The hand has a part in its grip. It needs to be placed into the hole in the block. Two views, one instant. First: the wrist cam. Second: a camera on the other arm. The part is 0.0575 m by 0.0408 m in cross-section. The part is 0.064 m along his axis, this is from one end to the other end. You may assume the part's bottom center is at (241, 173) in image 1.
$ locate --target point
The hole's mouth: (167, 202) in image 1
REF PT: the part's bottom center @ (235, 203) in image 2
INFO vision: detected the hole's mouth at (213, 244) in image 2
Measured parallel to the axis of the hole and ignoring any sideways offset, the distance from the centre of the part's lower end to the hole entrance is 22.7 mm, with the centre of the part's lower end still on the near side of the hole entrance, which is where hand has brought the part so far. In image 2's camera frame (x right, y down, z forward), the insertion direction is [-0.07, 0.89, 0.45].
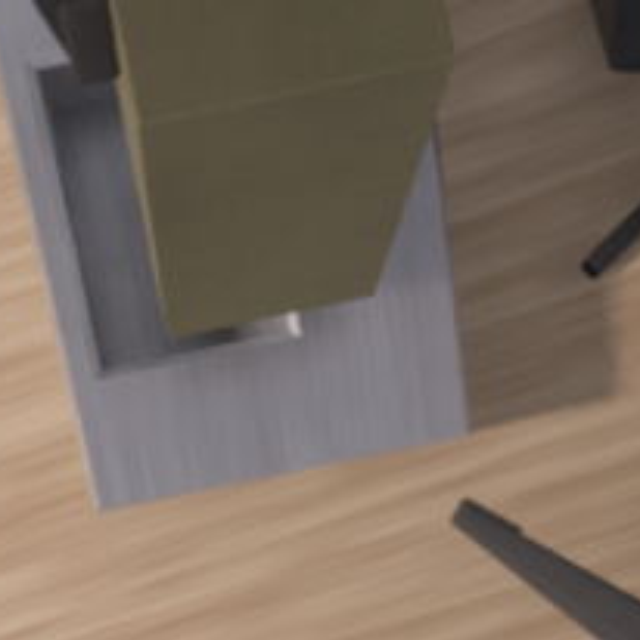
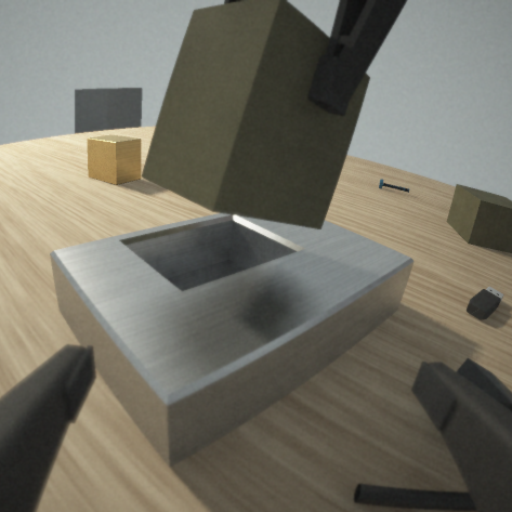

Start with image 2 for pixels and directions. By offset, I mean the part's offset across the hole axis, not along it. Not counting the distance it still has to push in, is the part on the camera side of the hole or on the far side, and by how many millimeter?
On the camera side, 13.0 mm.
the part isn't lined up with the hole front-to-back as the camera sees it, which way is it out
forward, toward the camera
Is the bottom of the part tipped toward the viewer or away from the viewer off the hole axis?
toward
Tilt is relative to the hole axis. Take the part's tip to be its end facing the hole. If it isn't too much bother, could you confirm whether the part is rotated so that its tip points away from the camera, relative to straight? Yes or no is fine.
No
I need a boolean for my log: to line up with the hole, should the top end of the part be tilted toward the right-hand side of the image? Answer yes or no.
no
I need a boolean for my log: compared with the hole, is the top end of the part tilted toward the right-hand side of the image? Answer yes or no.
yes
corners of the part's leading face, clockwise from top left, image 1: (109, 50), (315, 6), (373, 296), (167, 339)
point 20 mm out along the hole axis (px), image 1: (165, 175)
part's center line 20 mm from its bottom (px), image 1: (243, 104)
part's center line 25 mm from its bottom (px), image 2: (256, 137)
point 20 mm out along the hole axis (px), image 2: (216, 198)
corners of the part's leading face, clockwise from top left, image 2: (141, 177), (249, 198), (320, 230), (212, 212)
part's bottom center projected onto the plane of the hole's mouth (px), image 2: (230, 259)
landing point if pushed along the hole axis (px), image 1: (235, 204)
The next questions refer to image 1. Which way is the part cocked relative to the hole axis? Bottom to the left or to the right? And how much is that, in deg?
2 deg right
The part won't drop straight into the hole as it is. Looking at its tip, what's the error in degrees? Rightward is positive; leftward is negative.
+2°
